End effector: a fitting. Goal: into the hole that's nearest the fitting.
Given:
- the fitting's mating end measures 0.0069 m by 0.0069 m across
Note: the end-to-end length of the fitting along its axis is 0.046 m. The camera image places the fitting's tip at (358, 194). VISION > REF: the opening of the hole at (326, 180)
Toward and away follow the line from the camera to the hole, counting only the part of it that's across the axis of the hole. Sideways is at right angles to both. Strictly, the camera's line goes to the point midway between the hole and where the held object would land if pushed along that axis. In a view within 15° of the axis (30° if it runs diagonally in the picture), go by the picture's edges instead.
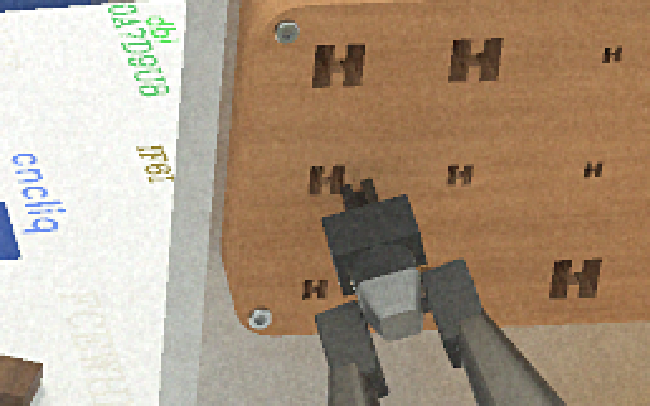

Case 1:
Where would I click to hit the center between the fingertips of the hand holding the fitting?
(393, 299)
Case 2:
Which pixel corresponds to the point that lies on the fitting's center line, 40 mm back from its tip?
(395, 307)
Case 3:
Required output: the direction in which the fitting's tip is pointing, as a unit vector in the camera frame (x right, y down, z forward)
[-0.02, -0.62, 0.78]
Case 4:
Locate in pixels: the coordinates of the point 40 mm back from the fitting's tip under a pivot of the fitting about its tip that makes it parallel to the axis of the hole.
(395, 307)
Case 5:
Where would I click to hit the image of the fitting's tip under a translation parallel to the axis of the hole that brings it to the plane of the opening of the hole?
(357, 193)
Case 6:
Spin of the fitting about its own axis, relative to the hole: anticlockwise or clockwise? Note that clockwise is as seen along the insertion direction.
anticlockwise
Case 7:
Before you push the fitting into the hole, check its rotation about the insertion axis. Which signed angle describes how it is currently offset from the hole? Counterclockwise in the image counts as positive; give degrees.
+17°
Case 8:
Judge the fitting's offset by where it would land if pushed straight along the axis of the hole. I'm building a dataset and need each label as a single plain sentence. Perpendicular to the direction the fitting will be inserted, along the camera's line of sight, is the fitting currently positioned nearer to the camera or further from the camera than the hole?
It is positioned further from the camera.
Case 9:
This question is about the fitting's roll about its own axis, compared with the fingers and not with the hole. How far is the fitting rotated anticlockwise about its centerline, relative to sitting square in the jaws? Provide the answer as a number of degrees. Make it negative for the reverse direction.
-8
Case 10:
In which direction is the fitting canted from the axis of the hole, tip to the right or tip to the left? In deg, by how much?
0 deg
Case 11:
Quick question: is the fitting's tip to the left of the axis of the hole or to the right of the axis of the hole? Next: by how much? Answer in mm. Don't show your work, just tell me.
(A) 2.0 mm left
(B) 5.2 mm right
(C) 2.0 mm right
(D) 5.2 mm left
B
